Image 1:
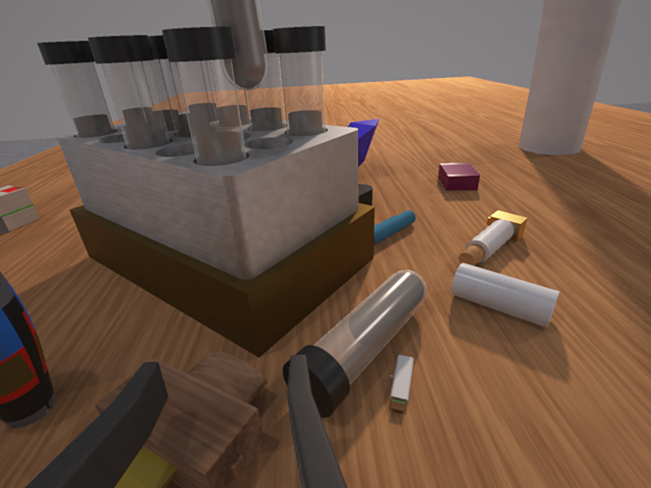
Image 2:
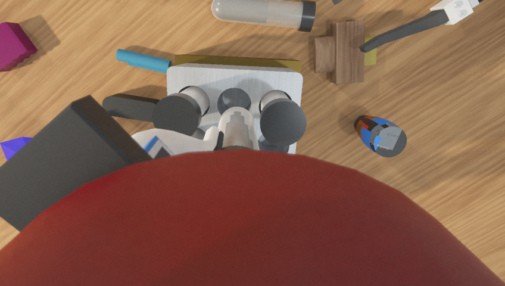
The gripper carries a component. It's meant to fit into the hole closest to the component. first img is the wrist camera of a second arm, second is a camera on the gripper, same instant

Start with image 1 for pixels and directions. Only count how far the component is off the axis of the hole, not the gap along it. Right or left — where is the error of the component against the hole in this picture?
Left
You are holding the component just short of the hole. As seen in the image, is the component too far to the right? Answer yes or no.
No
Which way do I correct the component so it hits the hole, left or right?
right
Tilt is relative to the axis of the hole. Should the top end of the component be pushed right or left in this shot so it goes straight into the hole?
Right.
